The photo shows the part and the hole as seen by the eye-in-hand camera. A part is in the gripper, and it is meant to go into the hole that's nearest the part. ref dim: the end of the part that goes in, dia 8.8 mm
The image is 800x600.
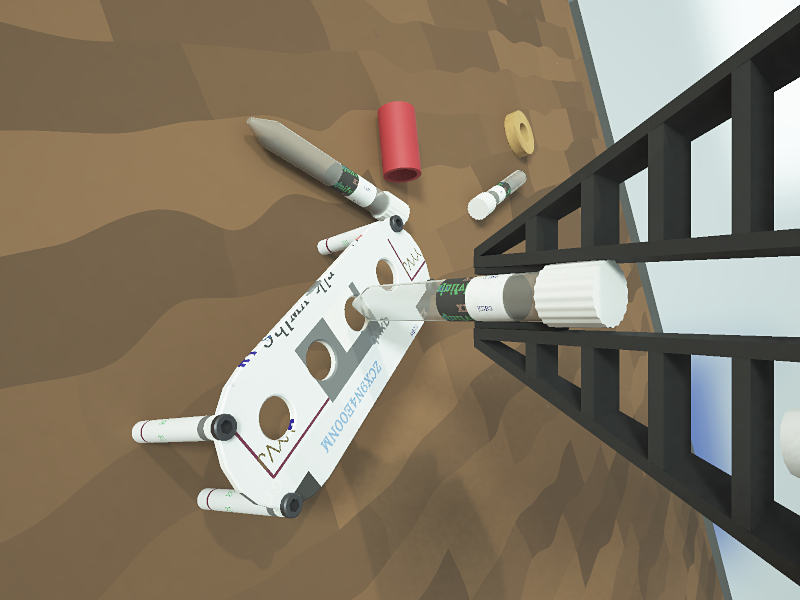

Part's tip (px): (355, 304)
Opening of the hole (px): (358, 313)
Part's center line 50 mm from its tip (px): (509, 297)
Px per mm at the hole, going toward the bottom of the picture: 3.8
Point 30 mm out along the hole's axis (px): (452, 293)
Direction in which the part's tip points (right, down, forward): [-0.65, 0.03, 0.76]
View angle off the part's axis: 35°
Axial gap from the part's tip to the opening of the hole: 2.8 mm
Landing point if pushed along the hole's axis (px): (347, 305)
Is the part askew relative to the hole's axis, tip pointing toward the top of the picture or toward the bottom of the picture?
Up
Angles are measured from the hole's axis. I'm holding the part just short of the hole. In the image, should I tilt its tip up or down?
Down
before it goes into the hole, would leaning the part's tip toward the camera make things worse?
no
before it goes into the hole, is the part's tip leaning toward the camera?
no
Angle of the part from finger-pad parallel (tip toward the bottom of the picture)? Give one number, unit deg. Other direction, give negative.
+2
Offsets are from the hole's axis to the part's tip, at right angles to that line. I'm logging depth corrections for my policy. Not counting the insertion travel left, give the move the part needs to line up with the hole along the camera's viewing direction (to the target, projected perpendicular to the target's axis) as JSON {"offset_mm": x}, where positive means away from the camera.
{"offset_mm": 3.2}
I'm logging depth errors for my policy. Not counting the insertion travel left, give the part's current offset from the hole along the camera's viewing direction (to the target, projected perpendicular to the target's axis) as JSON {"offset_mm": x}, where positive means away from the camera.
{"offset_mm": -3.2}
